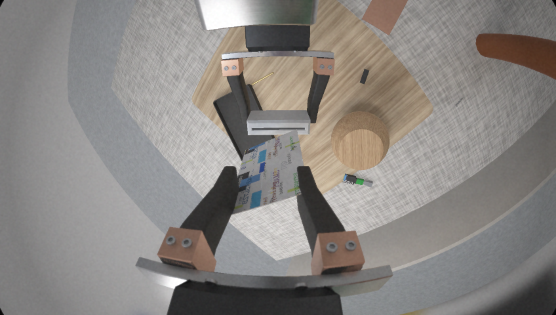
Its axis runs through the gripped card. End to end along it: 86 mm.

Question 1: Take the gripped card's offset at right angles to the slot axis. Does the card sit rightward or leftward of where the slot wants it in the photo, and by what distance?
Leftward, 7.2 mm

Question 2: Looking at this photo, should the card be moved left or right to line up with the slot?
It should be moved right.

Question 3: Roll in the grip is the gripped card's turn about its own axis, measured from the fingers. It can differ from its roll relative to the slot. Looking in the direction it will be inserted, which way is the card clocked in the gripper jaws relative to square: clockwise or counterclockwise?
Counterclockwise

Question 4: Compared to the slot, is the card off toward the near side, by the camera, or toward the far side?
Toward the far side, 2.7 mm.

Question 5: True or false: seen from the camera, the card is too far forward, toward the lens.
False

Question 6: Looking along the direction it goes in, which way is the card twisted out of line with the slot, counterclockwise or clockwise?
It's twisted 23° counterclockwise out of line.
